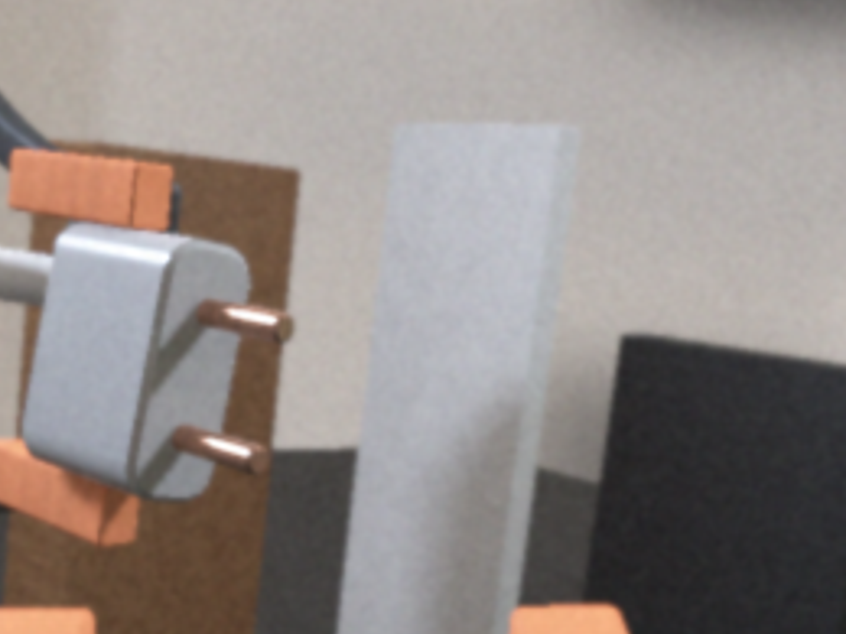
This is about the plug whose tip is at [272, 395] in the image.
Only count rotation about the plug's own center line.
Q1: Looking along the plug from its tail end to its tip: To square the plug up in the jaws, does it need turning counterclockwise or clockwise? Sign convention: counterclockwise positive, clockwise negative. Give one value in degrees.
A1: -7

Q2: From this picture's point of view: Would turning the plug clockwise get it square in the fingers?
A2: No

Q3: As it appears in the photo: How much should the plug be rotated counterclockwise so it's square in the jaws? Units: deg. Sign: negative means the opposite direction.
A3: 7
